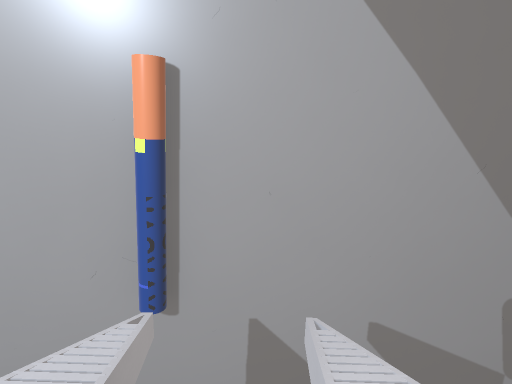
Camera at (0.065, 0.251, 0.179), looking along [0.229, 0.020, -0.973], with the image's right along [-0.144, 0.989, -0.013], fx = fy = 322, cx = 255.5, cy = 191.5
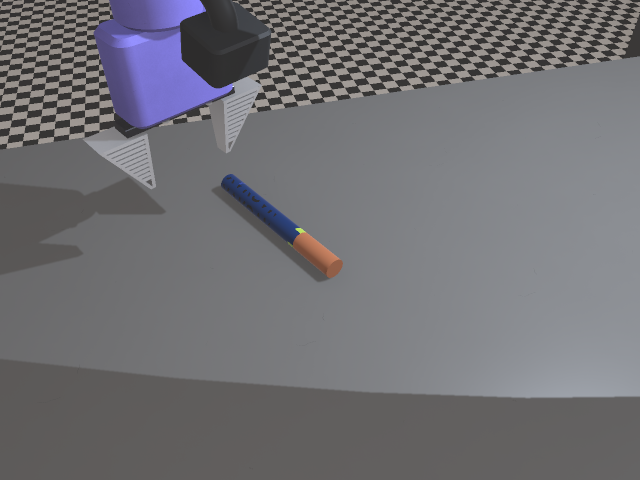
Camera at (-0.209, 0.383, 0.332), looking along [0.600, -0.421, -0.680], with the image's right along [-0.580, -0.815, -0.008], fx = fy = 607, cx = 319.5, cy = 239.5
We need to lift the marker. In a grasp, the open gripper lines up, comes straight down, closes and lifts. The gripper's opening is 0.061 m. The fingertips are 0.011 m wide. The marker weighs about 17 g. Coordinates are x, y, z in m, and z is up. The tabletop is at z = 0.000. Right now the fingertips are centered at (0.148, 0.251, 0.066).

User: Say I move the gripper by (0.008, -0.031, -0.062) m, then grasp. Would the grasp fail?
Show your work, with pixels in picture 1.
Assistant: Open fingertips: (133, 262) and (236, 266)
Their height above the table: 0.004 m
Way in: clear.
The fingers overlap it by 0.012 m from their tips.
Width at the pads: 0.017 m
Once gripped, the pads press on it head-on.
Weight: about 17 g
Center of mass: (151, 192), 0.044 m horizontally from the middle of where it's gripped
The pads can hold that.
Answer: No.
